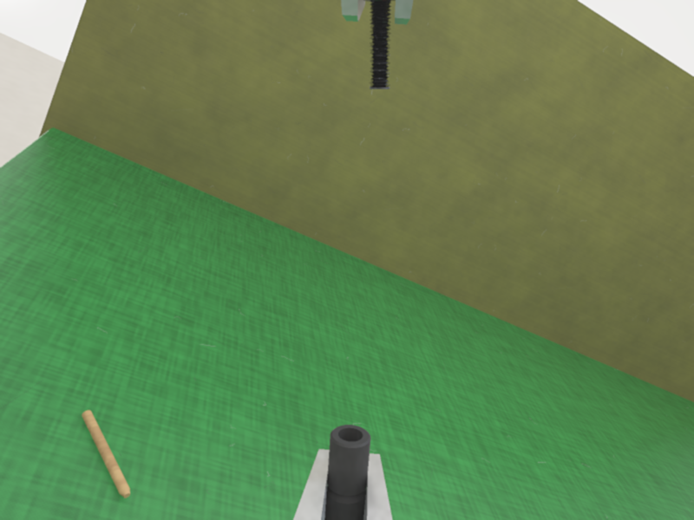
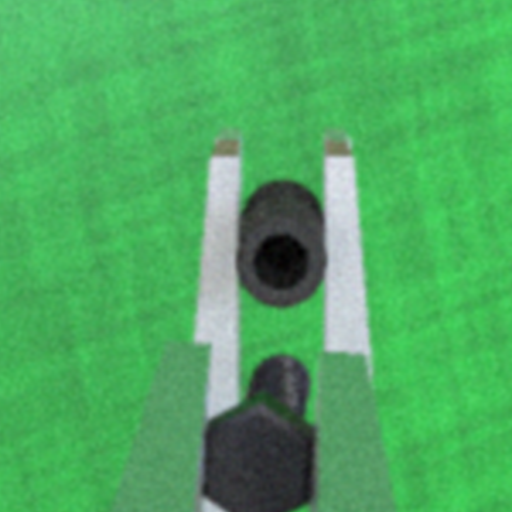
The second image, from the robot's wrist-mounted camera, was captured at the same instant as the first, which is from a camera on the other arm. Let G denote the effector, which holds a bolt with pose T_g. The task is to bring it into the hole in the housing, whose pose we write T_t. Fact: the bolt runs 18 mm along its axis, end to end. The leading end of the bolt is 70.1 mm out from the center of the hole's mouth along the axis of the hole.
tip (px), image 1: (379, 88)
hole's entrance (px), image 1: (350, 434)
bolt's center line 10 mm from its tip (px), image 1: (380, 31)
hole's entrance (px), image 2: (281, 261)
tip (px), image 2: (281, 383)
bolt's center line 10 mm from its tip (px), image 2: (268, 427)
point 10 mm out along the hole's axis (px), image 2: (280, 282)
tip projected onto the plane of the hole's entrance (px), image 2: (286, 206)
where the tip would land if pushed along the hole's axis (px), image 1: (353, 421)

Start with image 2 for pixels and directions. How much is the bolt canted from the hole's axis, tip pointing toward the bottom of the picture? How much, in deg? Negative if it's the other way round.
-1.6

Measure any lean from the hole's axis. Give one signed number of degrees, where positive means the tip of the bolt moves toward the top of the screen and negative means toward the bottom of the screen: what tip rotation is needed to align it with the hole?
-1.6

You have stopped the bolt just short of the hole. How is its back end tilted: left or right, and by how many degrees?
Left, 4.0°

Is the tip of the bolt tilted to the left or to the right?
The tip is tilted to the right.

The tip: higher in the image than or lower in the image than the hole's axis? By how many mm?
5.1 mm higher

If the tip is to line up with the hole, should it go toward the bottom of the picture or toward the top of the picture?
down

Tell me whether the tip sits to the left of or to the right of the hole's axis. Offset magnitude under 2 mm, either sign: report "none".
none

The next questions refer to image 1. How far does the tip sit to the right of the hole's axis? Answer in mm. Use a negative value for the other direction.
0.5
